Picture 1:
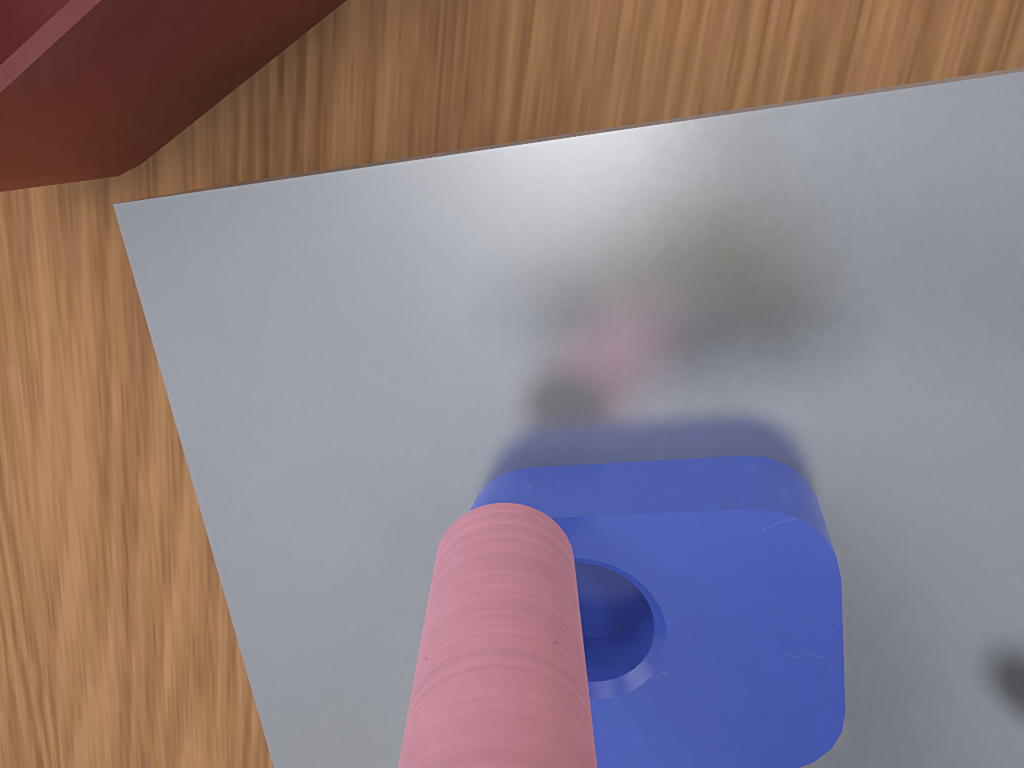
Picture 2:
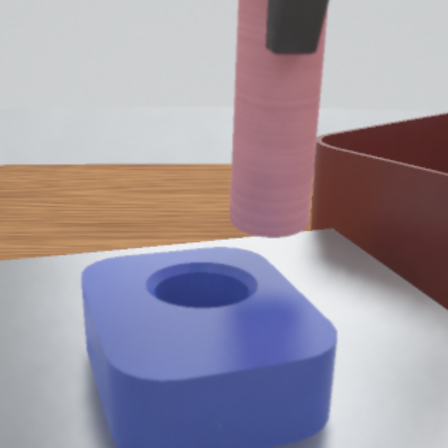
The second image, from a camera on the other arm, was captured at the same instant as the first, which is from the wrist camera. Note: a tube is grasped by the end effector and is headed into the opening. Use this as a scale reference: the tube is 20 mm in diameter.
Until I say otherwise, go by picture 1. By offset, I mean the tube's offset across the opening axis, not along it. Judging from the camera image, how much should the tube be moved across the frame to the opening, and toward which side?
14 mm toward the right
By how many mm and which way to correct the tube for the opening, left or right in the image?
14 mm right
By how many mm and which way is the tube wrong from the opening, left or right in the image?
14 mm left
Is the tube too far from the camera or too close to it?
Too close to the camera, by 16 mm.
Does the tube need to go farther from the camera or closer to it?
Farther from the camera, by 16 mm.
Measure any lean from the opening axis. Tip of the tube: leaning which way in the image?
Left
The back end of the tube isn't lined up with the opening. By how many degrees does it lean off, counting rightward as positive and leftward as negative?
+11°
